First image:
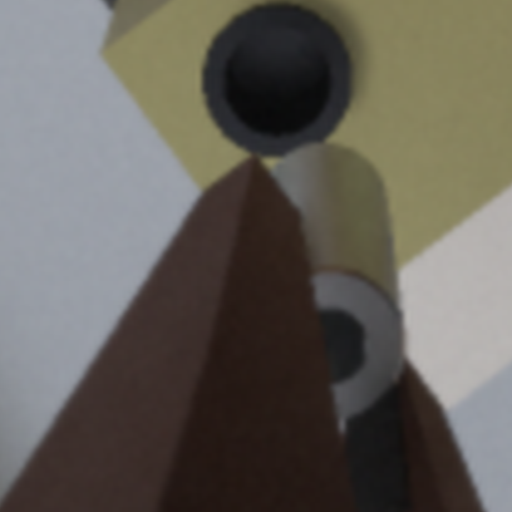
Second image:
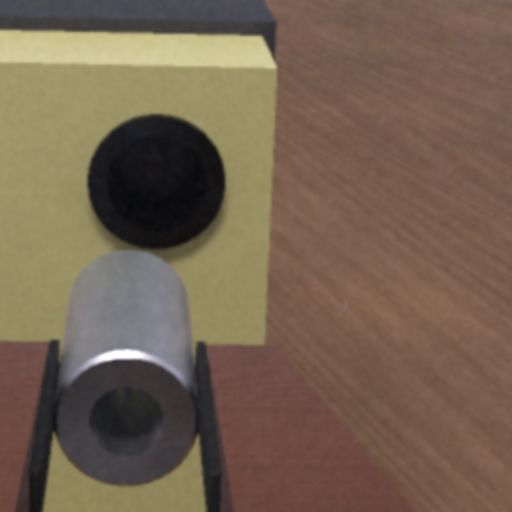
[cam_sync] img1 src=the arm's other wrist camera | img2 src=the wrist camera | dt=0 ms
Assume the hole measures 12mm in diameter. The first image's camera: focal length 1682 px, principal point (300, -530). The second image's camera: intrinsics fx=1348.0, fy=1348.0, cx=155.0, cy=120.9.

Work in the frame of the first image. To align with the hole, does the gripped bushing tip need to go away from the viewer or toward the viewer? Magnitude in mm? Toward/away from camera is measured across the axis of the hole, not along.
toward, 0.5 mm
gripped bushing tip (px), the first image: (324, 207)
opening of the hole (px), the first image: (277, 82)
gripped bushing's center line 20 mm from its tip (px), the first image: (328, 314)
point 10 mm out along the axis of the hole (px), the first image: (277, 115)
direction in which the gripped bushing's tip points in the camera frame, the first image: [0.00, 0.01, 1.00]
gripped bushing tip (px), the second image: (128, 307)
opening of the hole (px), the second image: (156, 183)
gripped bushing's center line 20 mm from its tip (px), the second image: (126, 395)
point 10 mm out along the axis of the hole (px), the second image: (157, 209)
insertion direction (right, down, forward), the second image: [-0.01, -0.24, 0.97]
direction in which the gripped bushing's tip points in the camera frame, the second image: [-0.01, -0.23, 0.97]
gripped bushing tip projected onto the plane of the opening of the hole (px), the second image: (131, 209)
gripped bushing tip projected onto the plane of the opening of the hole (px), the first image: (317, 85)
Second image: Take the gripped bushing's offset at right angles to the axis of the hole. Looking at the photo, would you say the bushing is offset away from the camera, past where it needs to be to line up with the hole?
Yes
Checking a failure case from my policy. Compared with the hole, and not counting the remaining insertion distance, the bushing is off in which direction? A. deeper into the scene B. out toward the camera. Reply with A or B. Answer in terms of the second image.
A
